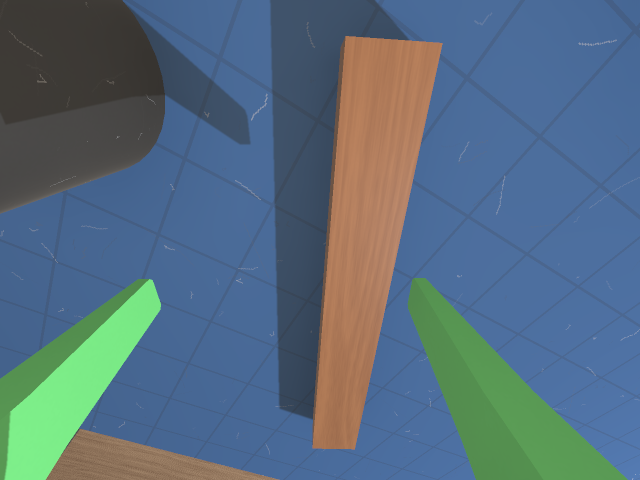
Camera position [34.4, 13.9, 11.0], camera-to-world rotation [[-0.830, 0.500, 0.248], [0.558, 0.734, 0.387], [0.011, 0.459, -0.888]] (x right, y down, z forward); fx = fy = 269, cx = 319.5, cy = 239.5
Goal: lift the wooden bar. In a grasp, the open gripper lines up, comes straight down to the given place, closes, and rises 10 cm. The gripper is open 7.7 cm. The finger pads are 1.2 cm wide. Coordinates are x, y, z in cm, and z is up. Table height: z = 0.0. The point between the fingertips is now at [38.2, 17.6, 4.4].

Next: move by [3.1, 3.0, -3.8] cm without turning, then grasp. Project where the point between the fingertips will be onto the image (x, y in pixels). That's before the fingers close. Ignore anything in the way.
[278, 311]

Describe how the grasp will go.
A finger hits the wooden bar on the way in.
